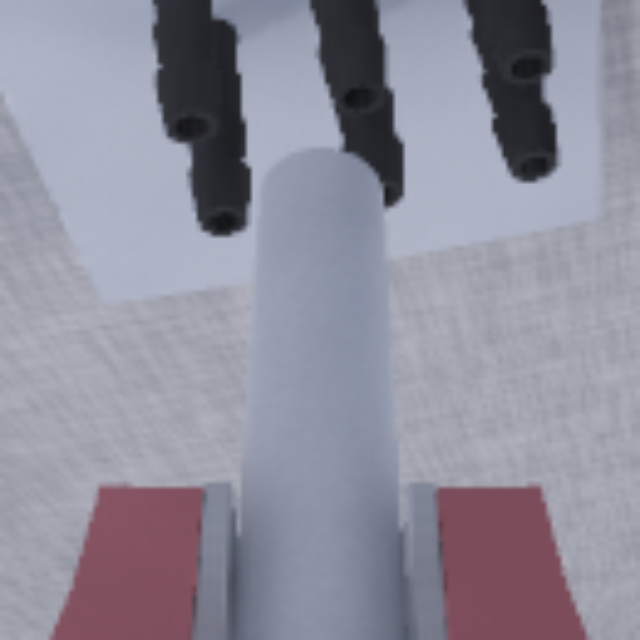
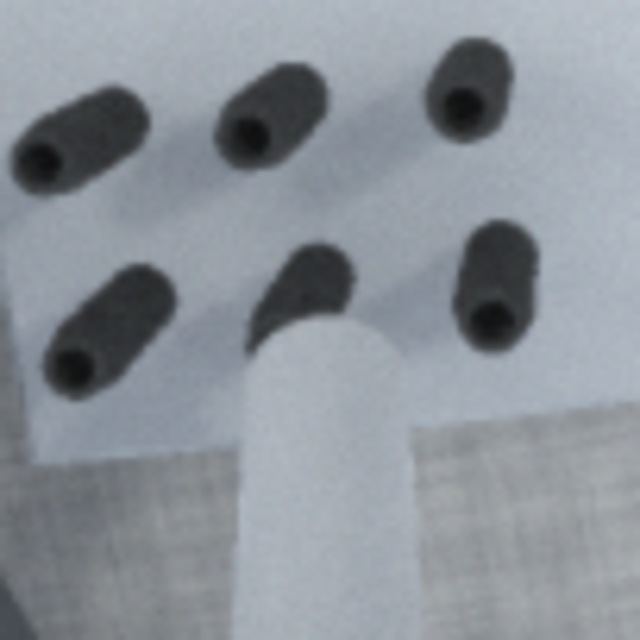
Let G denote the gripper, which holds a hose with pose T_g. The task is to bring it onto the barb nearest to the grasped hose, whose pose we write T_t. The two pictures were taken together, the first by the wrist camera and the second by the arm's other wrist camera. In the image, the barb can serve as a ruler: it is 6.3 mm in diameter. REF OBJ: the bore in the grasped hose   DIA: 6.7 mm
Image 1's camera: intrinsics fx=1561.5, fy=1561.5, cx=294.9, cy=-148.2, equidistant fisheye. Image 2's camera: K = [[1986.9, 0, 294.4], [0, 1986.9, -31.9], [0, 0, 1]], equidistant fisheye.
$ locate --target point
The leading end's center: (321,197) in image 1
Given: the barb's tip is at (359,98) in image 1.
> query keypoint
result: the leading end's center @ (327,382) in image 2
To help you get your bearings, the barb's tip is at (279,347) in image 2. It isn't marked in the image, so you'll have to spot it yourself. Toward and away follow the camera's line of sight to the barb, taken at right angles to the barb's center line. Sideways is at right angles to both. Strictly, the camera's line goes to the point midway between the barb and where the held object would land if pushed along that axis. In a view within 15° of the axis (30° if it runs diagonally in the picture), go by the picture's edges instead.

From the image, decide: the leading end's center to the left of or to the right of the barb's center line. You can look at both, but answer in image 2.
right
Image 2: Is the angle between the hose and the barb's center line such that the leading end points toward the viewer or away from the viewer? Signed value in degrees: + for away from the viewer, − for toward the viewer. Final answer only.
-15
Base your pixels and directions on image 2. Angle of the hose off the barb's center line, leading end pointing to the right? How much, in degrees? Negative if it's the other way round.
-14
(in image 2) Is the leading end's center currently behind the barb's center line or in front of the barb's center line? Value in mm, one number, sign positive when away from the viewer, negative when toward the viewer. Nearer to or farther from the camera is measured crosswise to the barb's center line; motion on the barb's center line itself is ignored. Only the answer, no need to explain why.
-2.2
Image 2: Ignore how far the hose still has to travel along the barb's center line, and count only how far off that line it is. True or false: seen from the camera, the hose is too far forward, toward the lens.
True
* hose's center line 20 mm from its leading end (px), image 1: (320,348)
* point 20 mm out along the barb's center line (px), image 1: (389,284)
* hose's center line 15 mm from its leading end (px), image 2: (327,520)
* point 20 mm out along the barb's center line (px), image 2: (237,421)
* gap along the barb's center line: 10.4 mm
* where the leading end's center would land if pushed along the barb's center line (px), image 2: (343,345)
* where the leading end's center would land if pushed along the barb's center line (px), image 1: (308,104)
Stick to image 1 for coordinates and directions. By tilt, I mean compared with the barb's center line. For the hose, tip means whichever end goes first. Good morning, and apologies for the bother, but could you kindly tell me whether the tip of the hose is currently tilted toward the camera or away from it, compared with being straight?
Away
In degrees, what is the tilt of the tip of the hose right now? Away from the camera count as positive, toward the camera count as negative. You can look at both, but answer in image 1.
+20°
